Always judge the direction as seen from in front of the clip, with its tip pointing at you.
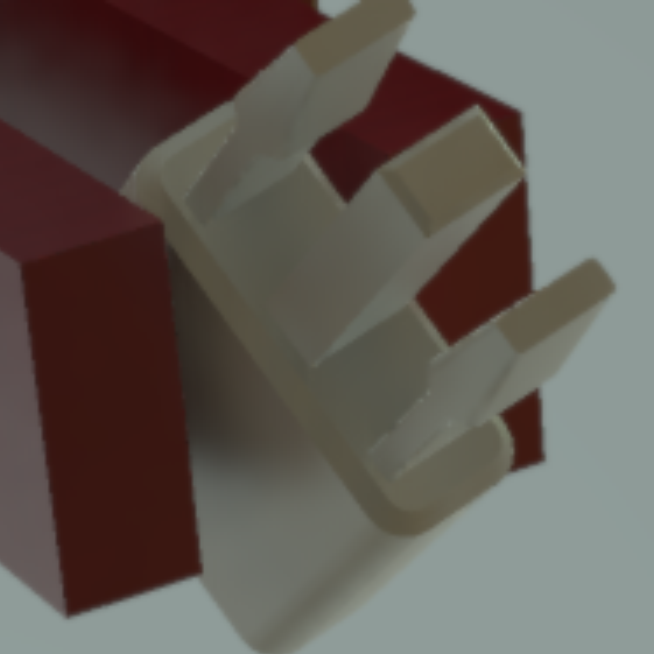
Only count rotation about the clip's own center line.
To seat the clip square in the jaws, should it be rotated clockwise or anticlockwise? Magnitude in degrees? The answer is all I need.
Clockwise, 14.7°

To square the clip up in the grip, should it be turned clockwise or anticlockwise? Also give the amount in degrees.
Clockwise, 14.7°
